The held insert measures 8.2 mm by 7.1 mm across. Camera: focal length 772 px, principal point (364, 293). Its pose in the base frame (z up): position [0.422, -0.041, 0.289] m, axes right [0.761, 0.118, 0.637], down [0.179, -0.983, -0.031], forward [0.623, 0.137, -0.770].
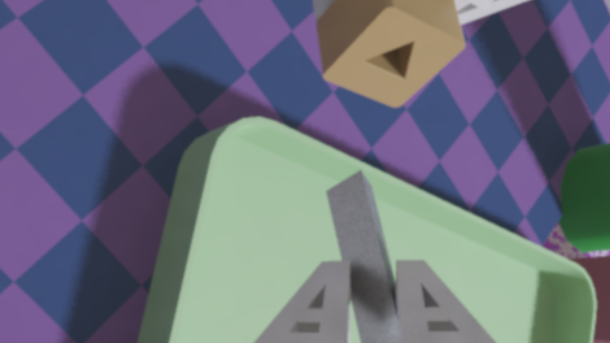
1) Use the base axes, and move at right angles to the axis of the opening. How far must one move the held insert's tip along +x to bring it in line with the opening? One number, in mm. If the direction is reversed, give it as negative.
11.2
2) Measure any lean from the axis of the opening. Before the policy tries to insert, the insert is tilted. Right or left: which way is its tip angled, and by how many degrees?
Left, 4.1 degrees
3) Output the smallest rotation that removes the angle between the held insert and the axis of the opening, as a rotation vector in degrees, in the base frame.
[-4, -4, -10]
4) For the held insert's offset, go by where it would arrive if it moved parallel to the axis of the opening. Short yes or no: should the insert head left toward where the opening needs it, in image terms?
No
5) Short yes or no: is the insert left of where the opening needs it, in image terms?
Yes
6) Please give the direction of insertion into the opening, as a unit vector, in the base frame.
[0.00, 0.93, -0.38]
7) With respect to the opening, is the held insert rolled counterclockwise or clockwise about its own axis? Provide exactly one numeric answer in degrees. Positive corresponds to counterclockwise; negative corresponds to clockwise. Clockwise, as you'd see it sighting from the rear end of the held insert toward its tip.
22.6
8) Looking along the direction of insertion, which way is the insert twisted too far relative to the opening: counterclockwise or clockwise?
counterclockwise
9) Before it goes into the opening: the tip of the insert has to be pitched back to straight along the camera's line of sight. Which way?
Away from the lens
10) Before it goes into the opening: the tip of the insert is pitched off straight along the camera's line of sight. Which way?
Toward the lens
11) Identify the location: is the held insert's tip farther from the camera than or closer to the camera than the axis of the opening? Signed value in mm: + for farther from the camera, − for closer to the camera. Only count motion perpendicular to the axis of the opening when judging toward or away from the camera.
-5.5
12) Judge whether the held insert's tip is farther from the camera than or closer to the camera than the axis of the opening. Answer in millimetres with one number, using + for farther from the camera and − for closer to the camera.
-5.5
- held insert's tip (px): (352, 182)
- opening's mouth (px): (393, 61)
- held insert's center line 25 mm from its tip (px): (388, 329)
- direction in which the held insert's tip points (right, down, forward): [-0.22, -0.94, 0.25]
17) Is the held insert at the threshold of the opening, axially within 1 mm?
no
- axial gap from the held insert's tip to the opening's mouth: 27.8 mm
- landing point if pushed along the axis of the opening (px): (333, 51)
